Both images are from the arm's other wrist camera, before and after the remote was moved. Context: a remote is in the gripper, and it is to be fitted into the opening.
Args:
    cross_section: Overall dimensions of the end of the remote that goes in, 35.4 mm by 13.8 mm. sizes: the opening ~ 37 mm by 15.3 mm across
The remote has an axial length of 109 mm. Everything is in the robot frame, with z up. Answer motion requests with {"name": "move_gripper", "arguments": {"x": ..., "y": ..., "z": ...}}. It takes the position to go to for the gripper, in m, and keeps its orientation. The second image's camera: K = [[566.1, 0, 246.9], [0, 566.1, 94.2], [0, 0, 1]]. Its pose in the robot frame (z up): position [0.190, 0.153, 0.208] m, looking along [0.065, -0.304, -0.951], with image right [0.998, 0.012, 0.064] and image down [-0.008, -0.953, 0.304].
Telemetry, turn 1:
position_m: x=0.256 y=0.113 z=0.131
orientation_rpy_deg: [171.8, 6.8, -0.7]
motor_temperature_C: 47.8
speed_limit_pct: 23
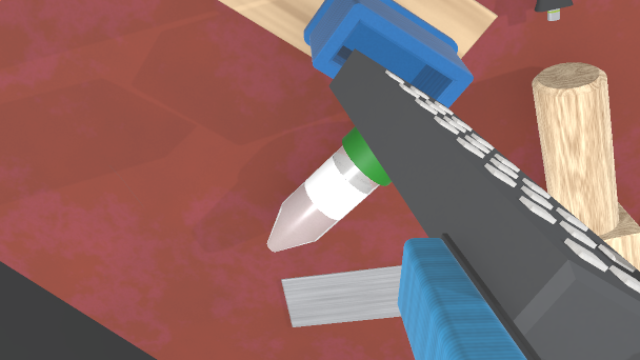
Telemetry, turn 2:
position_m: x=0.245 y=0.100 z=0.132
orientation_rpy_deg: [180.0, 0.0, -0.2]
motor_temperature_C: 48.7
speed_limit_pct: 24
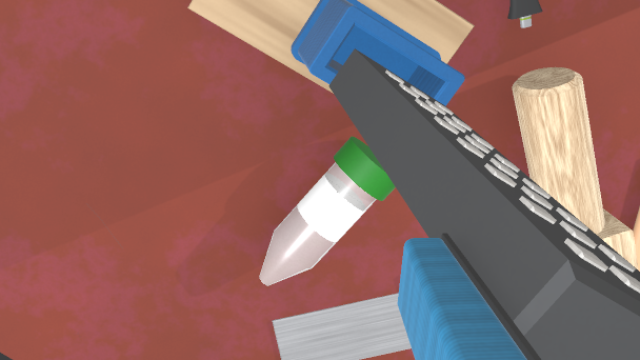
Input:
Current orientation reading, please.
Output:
[180.0, 0.0, -0.2]
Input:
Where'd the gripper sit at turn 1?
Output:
x=0.256 y=0.113 z=0.131
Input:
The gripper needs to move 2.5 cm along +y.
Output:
{"name": "move_gripper", "arguments": {"x": 0.245, "y": 0.125, "z": 0.132}}
